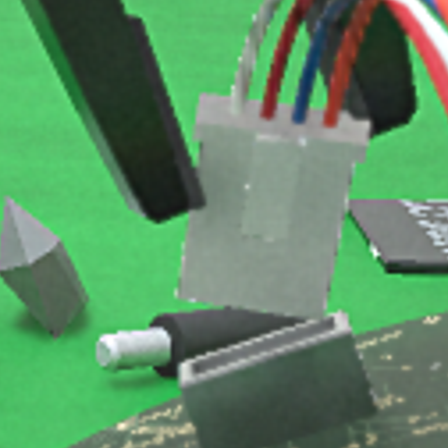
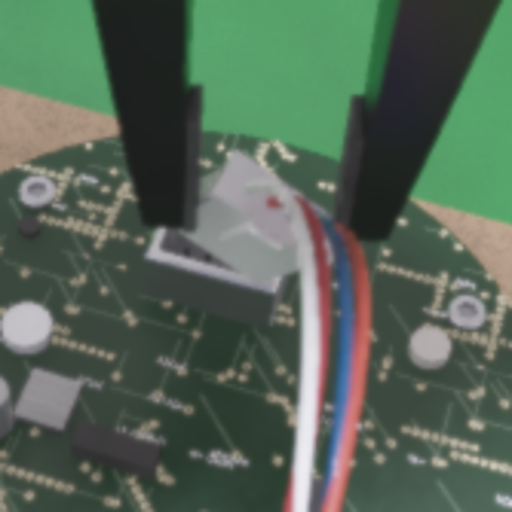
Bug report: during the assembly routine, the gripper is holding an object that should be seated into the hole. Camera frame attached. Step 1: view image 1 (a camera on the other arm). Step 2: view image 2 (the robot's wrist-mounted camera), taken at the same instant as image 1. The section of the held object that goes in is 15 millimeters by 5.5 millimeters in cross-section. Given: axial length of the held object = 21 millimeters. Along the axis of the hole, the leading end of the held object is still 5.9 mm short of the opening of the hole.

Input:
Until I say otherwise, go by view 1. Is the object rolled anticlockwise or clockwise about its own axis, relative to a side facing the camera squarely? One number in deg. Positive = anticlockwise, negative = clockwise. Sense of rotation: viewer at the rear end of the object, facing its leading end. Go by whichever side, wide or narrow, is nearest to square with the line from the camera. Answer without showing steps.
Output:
1.4
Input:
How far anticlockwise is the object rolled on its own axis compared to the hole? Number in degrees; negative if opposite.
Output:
-7.2
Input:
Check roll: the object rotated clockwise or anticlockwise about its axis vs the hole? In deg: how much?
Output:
7.2° clockwise
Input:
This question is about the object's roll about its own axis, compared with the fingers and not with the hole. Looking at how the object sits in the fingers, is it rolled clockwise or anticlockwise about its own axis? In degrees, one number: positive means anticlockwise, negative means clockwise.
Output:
-26.7
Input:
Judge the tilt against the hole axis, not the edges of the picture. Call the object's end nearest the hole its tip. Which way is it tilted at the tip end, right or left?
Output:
left
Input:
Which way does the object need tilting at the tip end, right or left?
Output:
Right
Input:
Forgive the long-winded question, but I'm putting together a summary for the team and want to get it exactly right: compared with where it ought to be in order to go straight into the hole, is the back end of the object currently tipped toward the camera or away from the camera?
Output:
Toward
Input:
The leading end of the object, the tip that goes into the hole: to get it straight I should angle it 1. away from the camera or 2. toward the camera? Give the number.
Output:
2
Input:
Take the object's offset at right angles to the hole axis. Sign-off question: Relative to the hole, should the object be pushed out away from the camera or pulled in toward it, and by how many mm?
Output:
Out away from the camera, 2.2 mm
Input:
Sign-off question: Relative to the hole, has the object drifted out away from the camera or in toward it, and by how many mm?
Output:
In toward the camera, 2.2 mm
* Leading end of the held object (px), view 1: (251, 297)
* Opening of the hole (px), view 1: (261, 346)
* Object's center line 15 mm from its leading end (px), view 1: (273, 171)
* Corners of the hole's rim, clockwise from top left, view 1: (190, 362), (333, 315), (336, 329), (190, 377)
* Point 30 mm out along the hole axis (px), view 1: (167, 75)
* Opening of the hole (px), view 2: (219, 248)
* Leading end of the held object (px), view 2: (221, 236)
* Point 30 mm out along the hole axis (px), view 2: (230, 97)
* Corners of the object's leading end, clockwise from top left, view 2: (184, 186), (277, 250), (257, 285), (163, 221)
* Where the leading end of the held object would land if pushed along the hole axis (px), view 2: (219, 262)
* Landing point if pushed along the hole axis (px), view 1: (269, 349)
